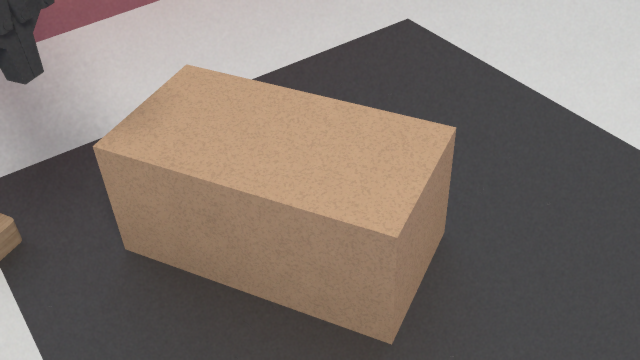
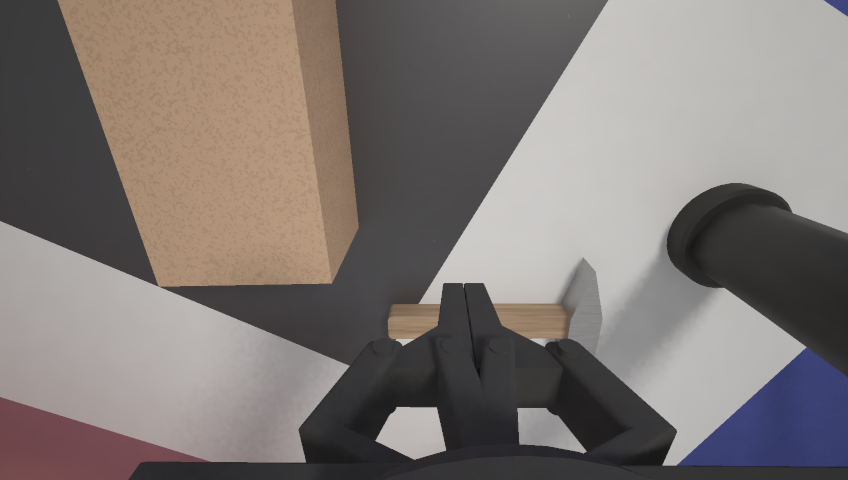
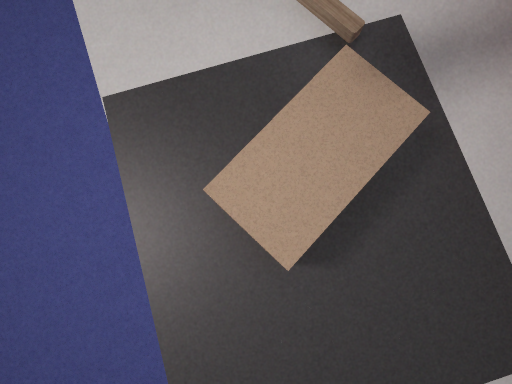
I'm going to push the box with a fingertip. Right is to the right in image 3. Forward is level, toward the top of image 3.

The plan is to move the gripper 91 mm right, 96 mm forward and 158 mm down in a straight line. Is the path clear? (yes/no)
yes
